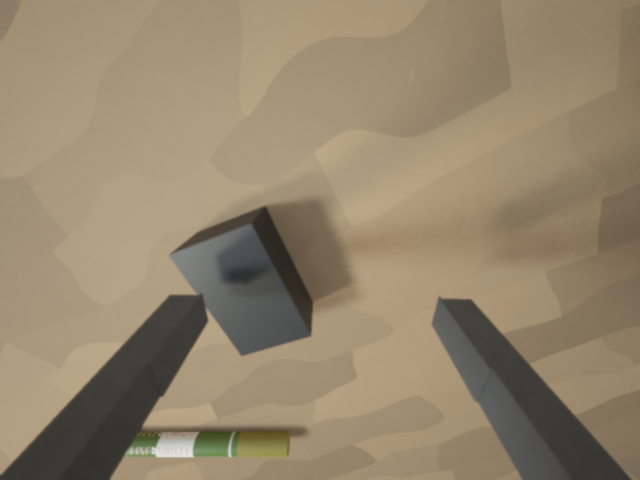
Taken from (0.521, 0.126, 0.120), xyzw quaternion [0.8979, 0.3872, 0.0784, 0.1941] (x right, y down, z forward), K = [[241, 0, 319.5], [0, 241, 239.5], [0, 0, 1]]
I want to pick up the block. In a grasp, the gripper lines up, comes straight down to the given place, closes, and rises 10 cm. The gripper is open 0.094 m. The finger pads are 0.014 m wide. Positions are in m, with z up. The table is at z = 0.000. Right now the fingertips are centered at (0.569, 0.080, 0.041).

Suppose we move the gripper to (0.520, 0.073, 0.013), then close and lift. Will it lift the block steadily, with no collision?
No

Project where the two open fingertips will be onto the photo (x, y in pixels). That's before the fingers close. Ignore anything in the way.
(139, 215) and (339, 217)
